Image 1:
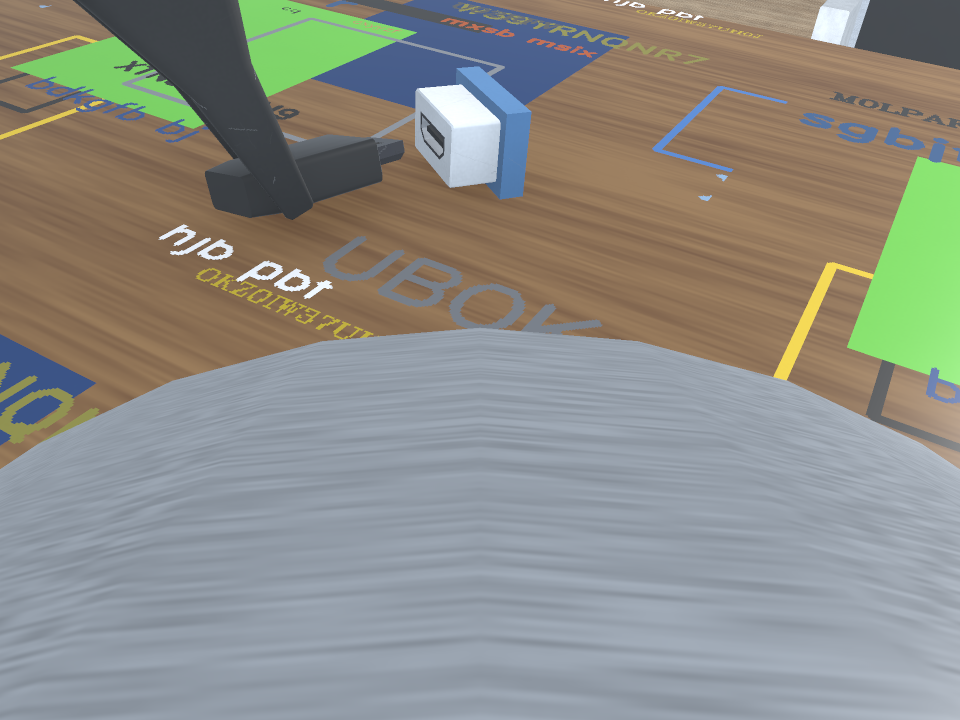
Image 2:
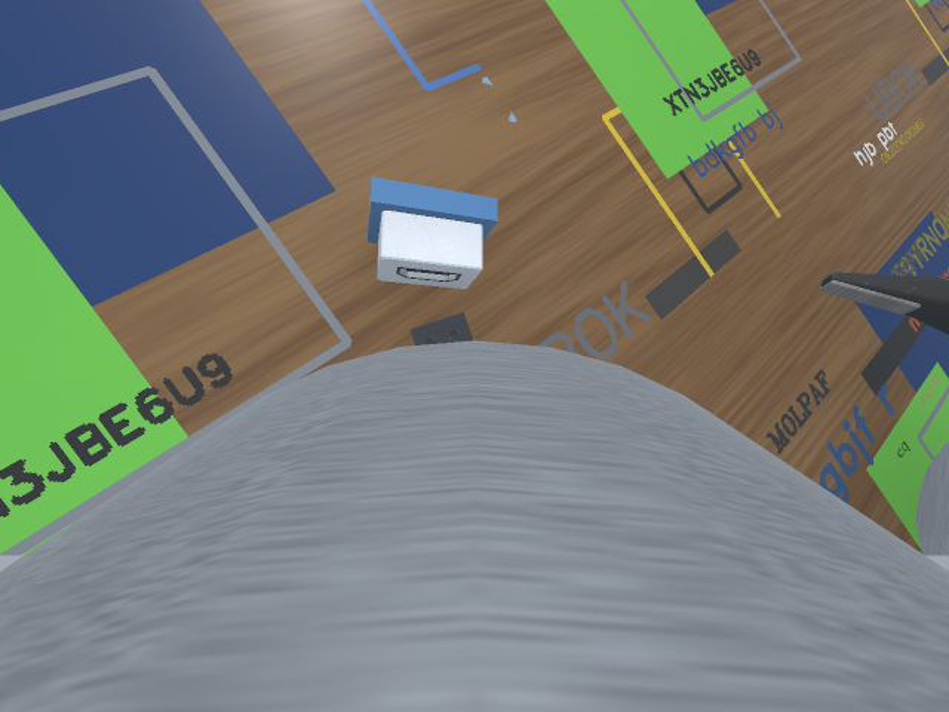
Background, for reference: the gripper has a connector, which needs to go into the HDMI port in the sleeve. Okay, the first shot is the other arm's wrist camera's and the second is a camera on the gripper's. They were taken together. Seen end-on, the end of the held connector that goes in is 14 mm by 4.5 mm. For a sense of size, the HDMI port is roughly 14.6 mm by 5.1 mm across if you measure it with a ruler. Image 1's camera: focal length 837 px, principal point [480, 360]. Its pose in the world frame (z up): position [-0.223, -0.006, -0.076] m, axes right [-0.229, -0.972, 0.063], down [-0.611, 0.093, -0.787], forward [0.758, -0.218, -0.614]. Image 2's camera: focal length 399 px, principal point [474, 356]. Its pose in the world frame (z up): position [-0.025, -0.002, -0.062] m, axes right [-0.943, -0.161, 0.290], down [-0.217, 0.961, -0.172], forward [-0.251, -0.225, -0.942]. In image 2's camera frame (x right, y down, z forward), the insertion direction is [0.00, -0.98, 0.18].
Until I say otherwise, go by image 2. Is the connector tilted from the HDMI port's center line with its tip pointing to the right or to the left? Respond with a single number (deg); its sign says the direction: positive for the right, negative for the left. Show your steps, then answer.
Tip at [437, 322]
10 mm back along its center line: [449, 359]
If it were straight, that would be at [437, 360]
The difference has a component of 12.9 px to the right
At about 4.0 px/mm, that's 12.9 / 4.0 = 3.2 mm
Its rear end leans asin(3.2 / 10) = 19° that way, so its tip points to the left
=> -19
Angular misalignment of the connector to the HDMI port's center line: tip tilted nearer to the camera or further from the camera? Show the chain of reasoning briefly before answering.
If it were straight, the connector would be seen about 75° from end-on
It's seen about 79° from end-on
Its rear end leans 79 - 75 = 4° further from the camera, so its tip points nearer to the camera
=> Nearer
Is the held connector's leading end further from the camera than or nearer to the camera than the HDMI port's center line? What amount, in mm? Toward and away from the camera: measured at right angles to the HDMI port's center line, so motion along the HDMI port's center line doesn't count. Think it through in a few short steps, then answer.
Image 2: tip at [437, 322], HDMI port at [428, 275]
Image 1: tip at [387, 147], HDMI port at [432, 137]
Let g be the gap along the axis, d the offset away from image 2's camera, and s the offset to the right in image 2
s ≈ 2.6 mm
In image 2 it looks 11.5 mm out along the axis: 0.93 g + 0.37 d = 11.5
In image 1 it looks 1.2 mm across the axis (down is positive): 0.97 d + 0.24 s = 1.2
Solving: g = 12.1 mm, d = 0.6 mm
=> Further, 0.6 mm
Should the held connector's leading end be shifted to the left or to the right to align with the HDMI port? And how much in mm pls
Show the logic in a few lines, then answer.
Tip at [437, 322], HDMI port at [428, 275]
Gap along the axis ≈ 12.2 mm
Pushed straight in, it lands at [438, 276]
Its miss has a component of 10.1 px to the right
Scale that way ≈ 3.9 px/mm
Offset = 10.1 / 3.9 = 2.6 mm
=> Left, 2.6 mm
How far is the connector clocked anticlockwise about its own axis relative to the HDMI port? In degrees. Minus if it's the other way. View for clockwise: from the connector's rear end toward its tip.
17
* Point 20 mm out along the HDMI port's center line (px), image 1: [351, 146]
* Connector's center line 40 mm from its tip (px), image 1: [232, 192]
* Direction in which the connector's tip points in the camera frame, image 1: [0.74, -0.37, 0.56]
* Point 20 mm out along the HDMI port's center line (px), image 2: [426, 351]
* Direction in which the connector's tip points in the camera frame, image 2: [-0.32, -0.94, 0.08]
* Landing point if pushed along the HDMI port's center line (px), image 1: [436, 142]
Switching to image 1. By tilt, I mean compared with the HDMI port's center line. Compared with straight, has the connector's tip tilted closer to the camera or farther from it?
Farther from the camera.
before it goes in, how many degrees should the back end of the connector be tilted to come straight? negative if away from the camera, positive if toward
-18°
